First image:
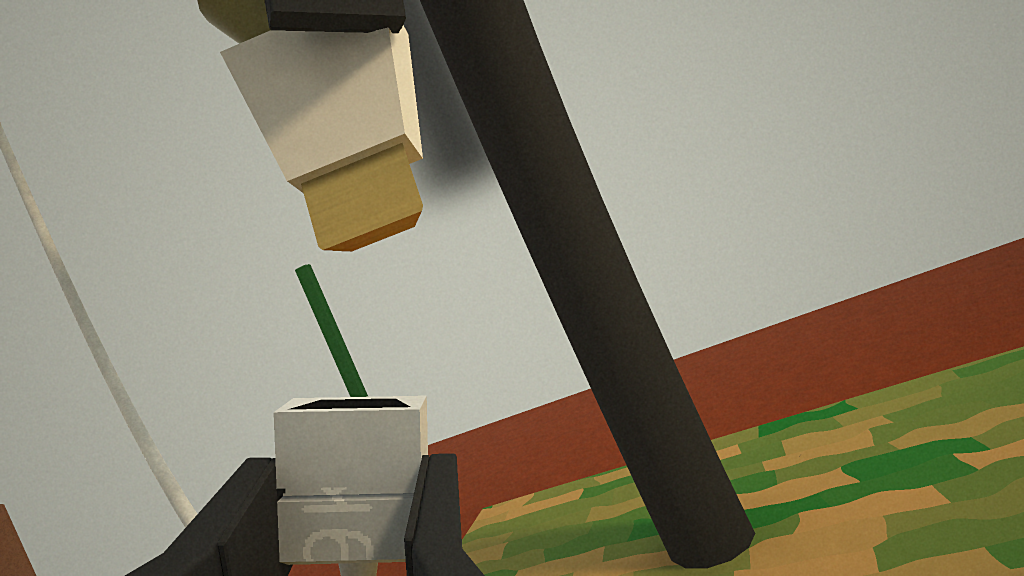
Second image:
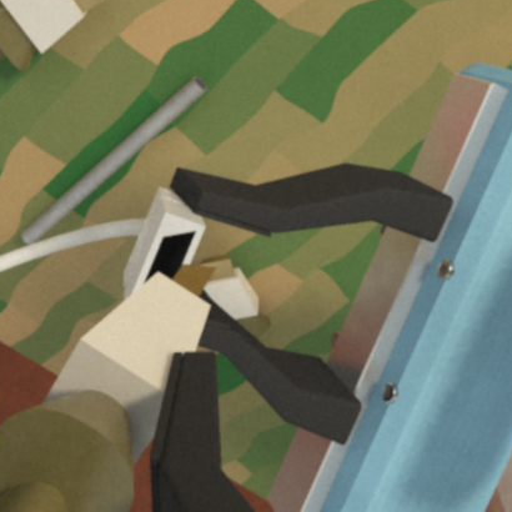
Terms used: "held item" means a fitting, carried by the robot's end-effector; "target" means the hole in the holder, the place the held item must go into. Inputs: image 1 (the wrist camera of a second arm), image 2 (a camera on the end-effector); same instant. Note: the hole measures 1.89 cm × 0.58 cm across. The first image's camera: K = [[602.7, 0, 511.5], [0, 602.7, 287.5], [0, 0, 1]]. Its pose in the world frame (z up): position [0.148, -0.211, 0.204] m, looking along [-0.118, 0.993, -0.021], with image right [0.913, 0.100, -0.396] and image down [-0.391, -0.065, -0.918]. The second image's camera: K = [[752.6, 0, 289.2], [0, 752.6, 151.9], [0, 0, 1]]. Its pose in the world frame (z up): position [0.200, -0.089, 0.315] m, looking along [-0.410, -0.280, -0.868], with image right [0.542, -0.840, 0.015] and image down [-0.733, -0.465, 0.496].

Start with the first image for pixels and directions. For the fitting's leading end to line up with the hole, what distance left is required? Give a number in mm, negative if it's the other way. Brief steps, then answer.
Tip at (377, 235), hole at (353, 403)
Gap along the axis ≈ 26.2 mm
Pushed straight in, it lands at (382, 401)
Its miss has a component of 28.7 px right
Scale that way ≈ 6.56 px/mm
Offset = 28.7 / 6.56 = 4.4 mm
Answer: 4.4
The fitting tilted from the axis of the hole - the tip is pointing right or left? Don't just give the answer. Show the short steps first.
Tip at (377, 235)
30 mm back along its center line: (328, 75)
If it were straight, that would be at (371, 36)
The difference has a component of 45.1 px left
At about 6.5 px/mm, that's 45.1 / 6.5 = 6.9 mm
Its rear end leans asin(6.9 / 30) = 13° that way, so its tip points right
Answer: Right
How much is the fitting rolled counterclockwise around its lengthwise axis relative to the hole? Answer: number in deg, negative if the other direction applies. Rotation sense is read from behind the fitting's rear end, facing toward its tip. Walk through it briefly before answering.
Across its tip, its midline runs from (330, 253) to (425, 216)
Matched to the hole, that would run from (328, 251) to (426, 218)
So it's rolled about 7° clockwise
Answer: -7
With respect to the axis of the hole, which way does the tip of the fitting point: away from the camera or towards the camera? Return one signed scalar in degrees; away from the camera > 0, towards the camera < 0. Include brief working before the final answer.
If it were straight, the fitting would be seen about 91° from end-on
It's seen about 113° from end-on
Its rear end leans 113 - 91 = 22° away from the camera, so its tip points towards the camera
Answer: -22
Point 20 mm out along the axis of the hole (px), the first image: (349, 275)
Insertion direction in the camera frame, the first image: [0.01, 1.00, 0.06]
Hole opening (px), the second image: (165, 268)
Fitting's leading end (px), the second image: (181, 295)
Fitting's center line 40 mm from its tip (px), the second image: (67, 467)
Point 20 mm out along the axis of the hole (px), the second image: (172, 305)
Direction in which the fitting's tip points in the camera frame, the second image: [0.20, -0.33, 0.92]
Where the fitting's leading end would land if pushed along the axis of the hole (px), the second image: (170, 248)
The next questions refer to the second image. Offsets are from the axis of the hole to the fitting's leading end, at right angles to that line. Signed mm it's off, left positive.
-1.8 mm
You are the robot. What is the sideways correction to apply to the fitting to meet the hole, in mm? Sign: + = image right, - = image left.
-1.8 mm
